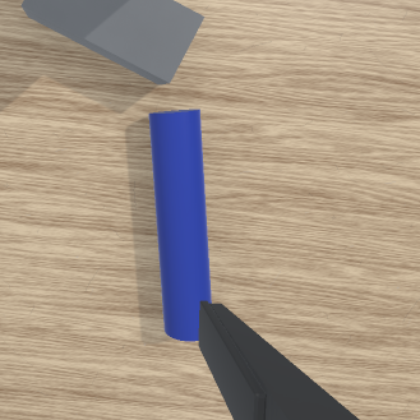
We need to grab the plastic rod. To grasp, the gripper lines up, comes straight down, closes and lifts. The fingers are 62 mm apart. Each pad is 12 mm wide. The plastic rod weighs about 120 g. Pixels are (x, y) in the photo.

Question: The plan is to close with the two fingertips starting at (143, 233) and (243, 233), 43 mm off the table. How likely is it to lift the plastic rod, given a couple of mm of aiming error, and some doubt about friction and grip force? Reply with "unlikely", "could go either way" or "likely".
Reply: unlikely
